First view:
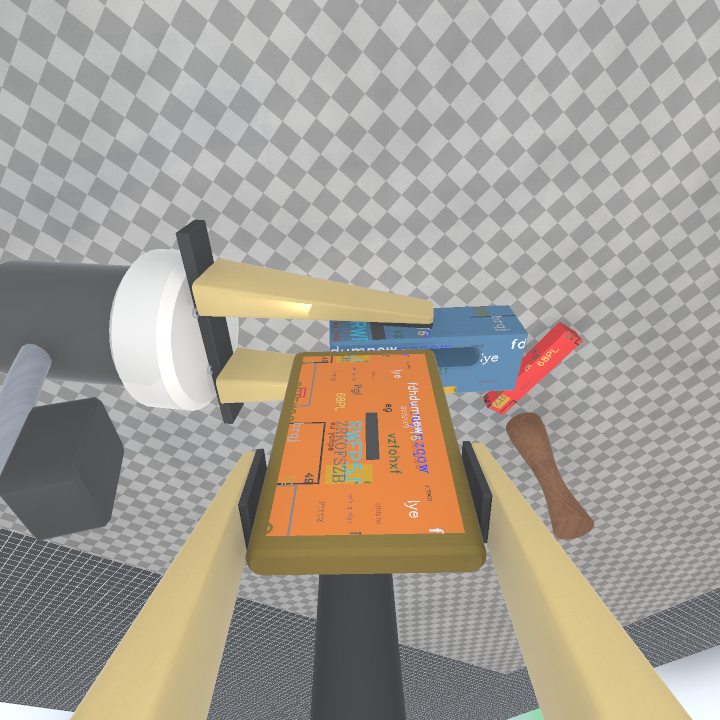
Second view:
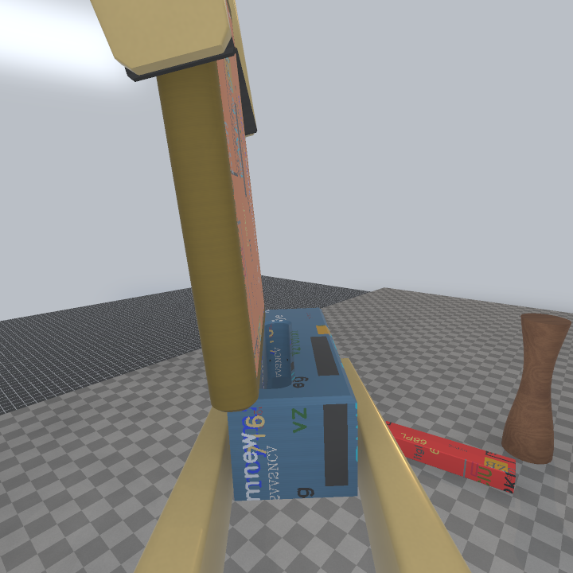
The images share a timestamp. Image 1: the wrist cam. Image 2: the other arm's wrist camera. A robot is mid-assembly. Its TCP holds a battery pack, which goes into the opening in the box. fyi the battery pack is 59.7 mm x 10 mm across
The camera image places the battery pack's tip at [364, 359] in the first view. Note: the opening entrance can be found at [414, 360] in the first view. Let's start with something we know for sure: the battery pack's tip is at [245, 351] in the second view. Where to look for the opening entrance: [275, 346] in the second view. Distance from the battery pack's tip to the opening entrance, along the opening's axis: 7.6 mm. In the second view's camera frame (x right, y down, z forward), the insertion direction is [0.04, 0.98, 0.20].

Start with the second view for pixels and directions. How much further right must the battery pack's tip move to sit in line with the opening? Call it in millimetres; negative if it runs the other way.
9
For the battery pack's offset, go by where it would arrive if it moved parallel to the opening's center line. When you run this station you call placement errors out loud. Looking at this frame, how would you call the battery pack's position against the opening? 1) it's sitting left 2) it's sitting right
1
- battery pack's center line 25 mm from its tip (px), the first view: [364, 394]
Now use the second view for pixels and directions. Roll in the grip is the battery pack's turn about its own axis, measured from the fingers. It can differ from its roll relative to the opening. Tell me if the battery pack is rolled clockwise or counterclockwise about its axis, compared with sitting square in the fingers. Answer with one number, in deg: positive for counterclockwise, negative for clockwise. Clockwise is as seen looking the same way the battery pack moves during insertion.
0
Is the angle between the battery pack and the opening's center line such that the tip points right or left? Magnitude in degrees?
3 degrees right
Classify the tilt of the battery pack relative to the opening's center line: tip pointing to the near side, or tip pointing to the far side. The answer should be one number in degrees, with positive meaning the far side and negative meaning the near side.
3
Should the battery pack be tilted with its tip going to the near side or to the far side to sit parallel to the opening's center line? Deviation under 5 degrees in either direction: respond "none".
none
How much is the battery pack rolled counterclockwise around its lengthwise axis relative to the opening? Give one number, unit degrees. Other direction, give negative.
1
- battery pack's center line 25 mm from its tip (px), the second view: [234, 264]
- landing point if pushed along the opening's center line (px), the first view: [363, 349]
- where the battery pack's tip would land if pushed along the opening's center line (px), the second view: [247, 376]
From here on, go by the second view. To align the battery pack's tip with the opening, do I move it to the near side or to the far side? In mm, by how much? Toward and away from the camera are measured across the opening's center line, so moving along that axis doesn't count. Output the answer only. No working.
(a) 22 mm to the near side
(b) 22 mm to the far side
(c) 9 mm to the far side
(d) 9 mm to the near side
b
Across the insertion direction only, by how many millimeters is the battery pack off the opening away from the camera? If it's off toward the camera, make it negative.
-22 mm
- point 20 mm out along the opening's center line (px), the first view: [421, 388]
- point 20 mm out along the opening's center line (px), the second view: [272, 290]
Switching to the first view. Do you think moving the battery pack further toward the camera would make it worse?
Yes
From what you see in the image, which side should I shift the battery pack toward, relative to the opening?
The right
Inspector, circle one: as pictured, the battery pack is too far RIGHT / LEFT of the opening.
Left
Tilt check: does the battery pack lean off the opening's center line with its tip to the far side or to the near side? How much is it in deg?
3 degrees to the far side
